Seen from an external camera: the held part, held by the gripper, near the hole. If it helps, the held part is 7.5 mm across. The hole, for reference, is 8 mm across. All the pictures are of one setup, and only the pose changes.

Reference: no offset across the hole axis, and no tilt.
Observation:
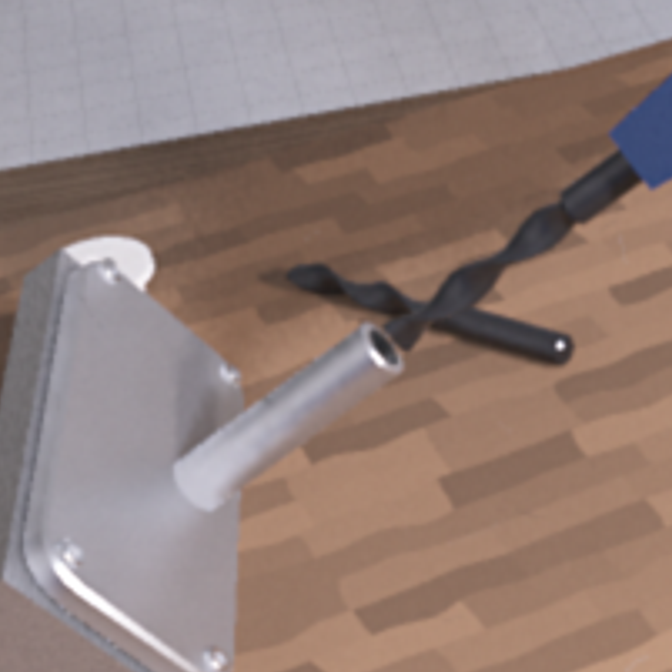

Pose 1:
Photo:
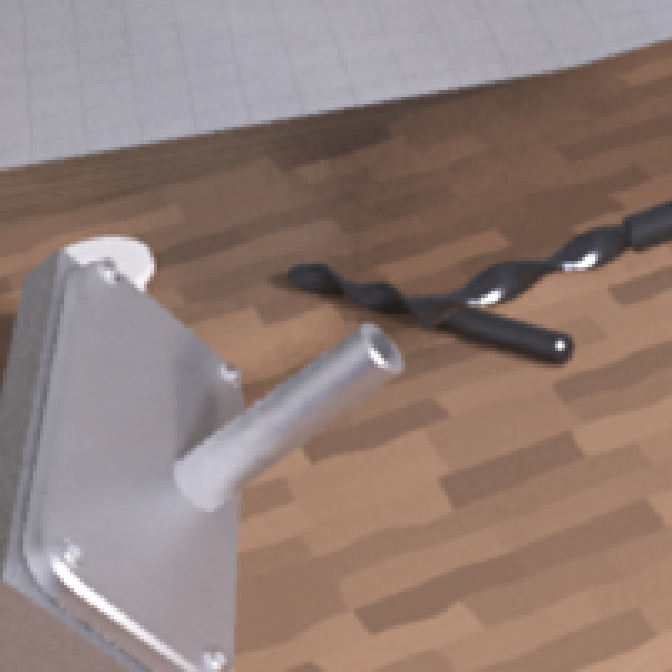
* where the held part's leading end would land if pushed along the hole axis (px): (377, 344)
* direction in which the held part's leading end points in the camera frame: [-0.93, 0.36, -0.12]

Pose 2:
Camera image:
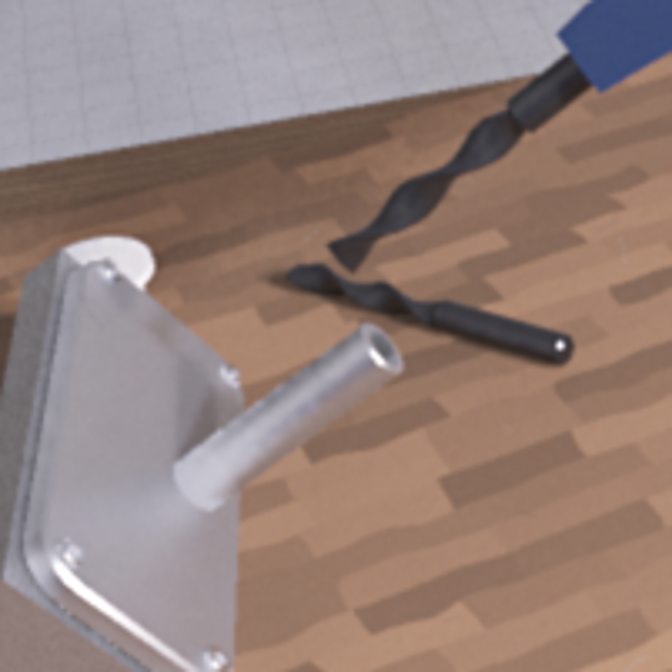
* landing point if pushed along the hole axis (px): (307, 283)
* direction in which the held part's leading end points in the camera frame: [-0.79, 0.57, 0.23]

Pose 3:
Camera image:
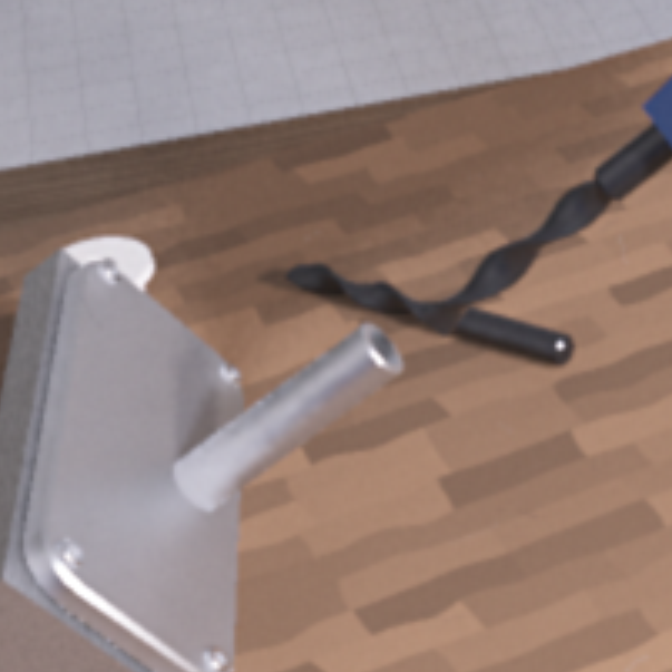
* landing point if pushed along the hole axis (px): (384, 358)
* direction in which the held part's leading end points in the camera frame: [-0.77, 0.57, 0.27]

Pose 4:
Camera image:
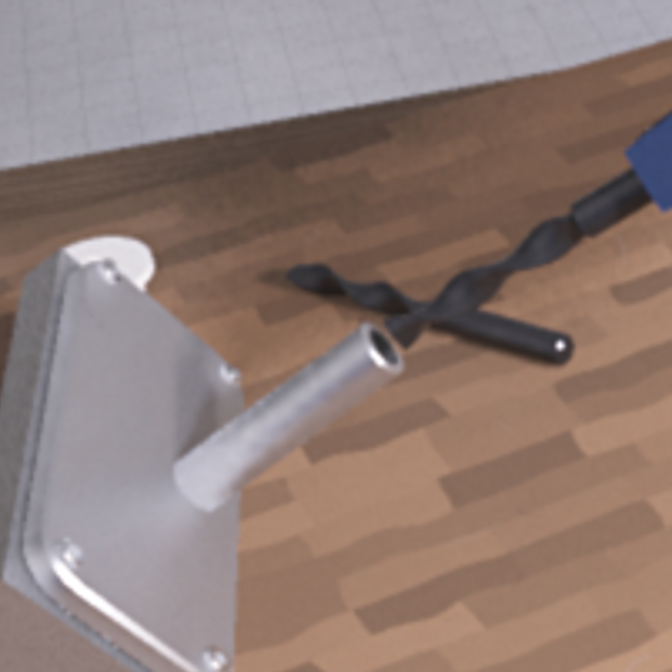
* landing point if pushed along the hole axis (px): (379, 346)
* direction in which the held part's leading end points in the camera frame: [-0.84, 0.48, 0.27]

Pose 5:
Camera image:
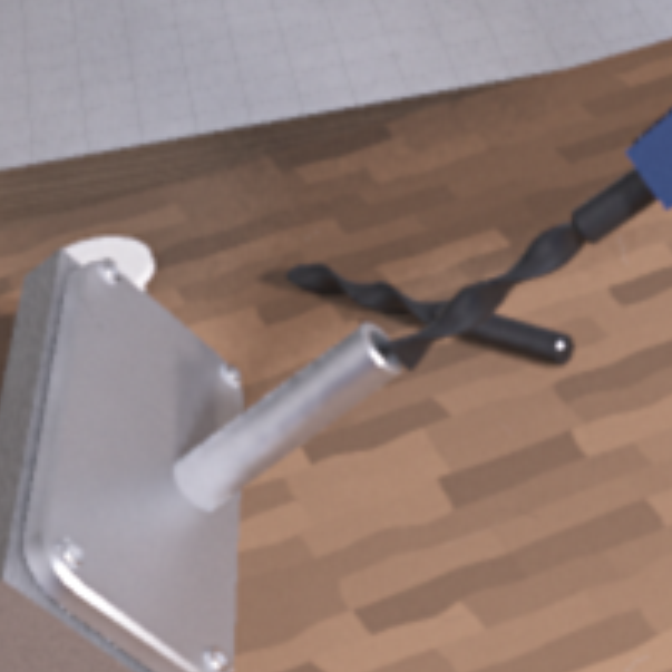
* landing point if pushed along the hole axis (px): (392, 362)
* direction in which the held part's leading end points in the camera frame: [-0.82, 0.55, 0.16]

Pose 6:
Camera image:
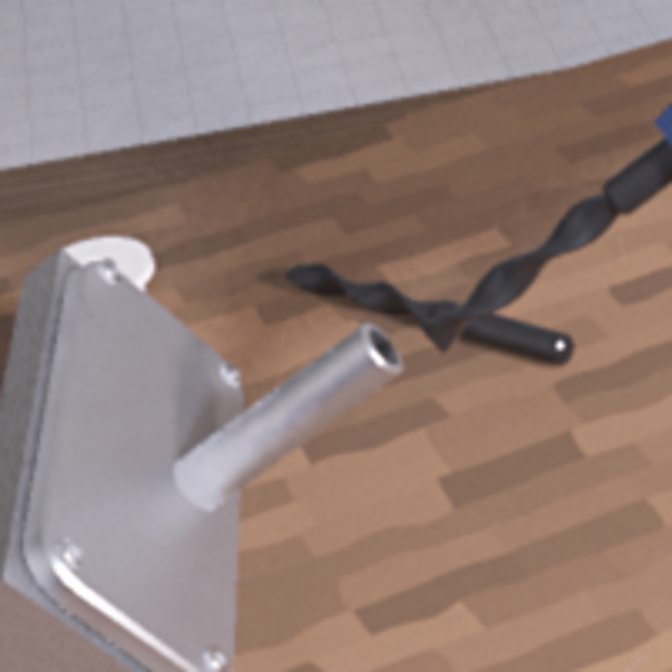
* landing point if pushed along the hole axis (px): (384, 373)
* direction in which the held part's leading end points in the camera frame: [-0.80, 0.58, 0.16]
